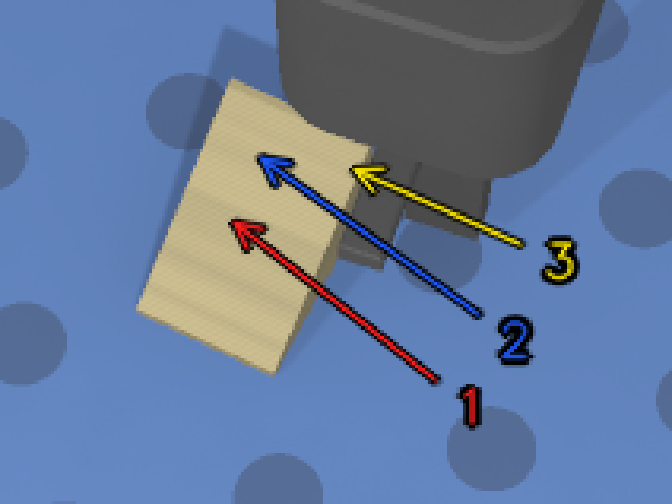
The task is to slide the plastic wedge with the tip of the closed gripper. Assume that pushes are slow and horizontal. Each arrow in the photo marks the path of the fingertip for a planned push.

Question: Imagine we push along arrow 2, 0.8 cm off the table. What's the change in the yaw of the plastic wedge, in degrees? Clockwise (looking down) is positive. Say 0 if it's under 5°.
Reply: -43
